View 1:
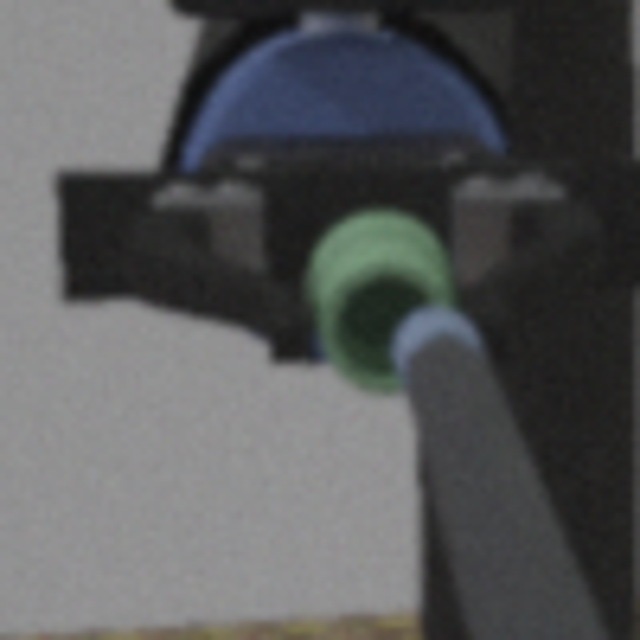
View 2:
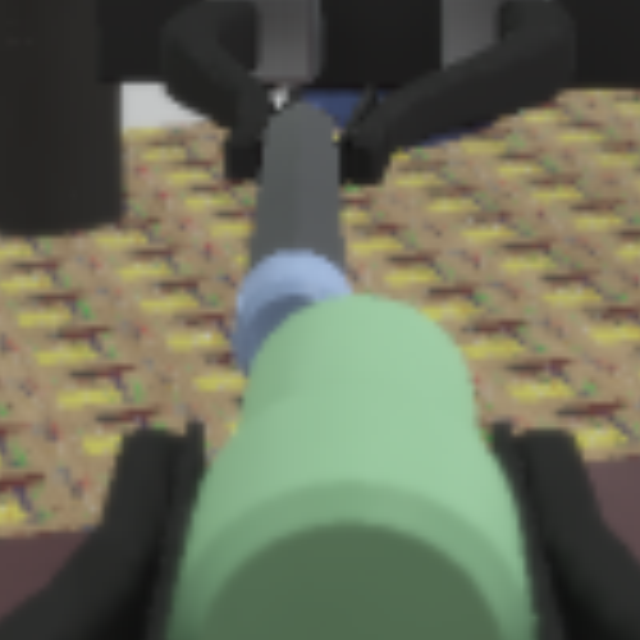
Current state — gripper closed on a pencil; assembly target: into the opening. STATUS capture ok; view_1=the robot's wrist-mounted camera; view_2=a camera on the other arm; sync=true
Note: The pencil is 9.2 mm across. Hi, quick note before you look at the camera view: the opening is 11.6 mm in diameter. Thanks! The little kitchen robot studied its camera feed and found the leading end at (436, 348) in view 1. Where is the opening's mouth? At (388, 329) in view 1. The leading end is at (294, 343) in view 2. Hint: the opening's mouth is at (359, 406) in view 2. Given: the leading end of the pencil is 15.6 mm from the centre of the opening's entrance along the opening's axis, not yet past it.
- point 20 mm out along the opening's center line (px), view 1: (392, 356)
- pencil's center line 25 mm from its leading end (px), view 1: (454, 400)
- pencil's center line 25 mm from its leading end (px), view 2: (296, 279)
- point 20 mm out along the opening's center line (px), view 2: (361, 328)
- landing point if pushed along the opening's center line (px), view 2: (285, 405)
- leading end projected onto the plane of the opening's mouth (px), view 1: (430, 328)
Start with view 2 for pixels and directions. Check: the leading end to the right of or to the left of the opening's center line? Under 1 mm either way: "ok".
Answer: left
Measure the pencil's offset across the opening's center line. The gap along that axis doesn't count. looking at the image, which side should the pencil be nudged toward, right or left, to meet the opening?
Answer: right
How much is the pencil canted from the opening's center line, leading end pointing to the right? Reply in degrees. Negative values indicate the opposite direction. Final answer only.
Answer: 1.3
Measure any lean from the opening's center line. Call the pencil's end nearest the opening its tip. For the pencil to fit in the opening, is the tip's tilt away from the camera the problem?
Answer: No
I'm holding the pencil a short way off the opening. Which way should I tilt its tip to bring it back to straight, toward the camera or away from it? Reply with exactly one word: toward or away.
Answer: away
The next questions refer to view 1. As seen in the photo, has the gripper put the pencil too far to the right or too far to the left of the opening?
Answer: It has put it too far to the right.
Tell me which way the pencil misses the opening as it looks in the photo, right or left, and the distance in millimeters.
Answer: Right, 5 millimeters
